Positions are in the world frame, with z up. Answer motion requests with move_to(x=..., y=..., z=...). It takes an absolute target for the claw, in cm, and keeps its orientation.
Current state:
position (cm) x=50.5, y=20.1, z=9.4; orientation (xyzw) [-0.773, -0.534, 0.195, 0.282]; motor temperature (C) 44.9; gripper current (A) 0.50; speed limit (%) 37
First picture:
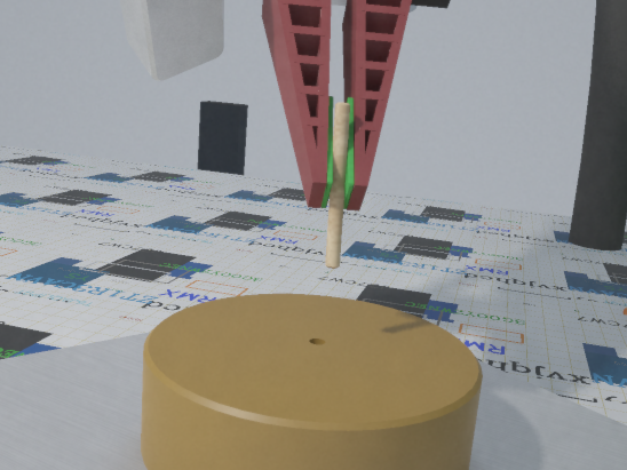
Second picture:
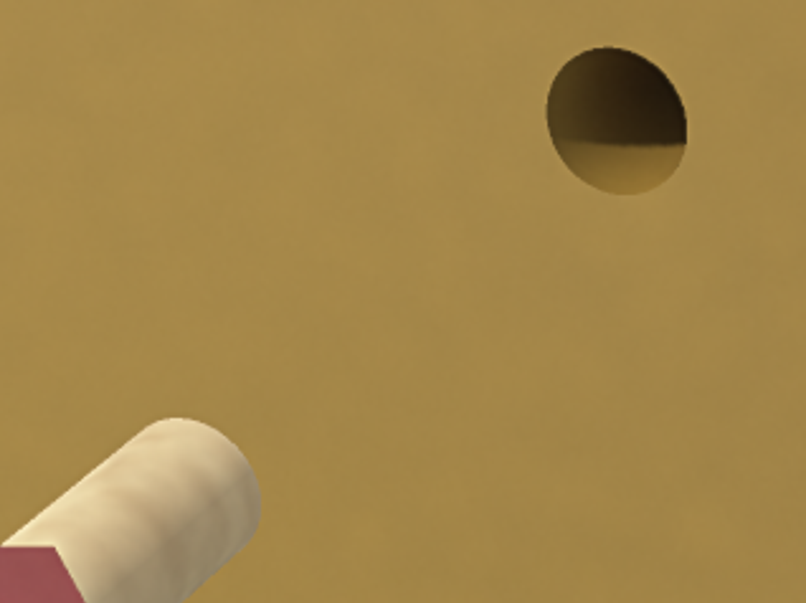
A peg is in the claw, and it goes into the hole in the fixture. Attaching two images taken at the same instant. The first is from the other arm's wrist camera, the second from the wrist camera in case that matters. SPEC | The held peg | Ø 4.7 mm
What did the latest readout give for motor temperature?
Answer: 44.9 C
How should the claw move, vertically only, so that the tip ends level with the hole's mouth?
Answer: move_to(x=50.5, y=20.1, z=6.8)
